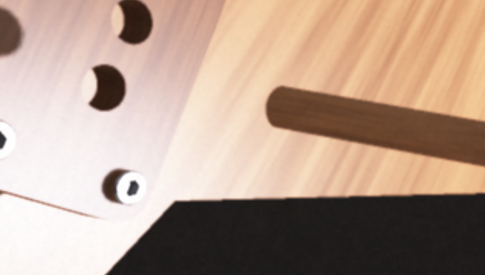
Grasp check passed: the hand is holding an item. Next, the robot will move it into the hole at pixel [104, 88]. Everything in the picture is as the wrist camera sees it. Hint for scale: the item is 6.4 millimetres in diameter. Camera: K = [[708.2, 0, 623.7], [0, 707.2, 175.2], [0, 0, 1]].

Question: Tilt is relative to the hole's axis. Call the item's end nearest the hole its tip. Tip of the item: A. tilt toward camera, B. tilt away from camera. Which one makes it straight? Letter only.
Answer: B

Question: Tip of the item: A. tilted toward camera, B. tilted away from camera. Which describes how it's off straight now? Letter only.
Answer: A

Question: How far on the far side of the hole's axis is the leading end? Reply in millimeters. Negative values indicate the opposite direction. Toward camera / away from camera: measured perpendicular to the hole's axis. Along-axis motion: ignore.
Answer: 4.8

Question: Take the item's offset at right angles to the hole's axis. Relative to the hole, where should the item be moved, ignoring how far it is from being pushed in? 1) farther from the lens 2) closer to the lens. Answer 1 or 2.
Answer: 2

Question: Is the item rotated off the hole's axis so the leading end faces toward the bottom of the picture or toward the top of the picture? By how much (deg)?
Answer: 3 degrees up

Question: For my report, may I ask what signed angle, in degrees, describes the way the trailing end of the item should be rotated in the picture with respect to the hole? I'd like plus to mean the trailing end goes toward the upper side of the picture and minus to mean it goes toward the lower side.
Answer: +3°
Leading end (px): (278,106)
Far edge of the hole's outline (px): (126,90)
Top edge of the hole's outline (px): (107,64)
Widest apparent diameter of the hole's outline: 48 px
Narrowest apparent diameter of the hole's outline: 44 px
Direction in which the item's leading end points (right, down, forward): [-0.97, -0.18, 0.18]
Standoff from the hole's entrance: 26.0 mm
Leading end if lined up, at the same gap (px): (254,106)
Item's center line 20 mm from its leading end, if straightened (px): (400,121)
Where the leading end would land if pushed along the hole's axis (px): (133,88)
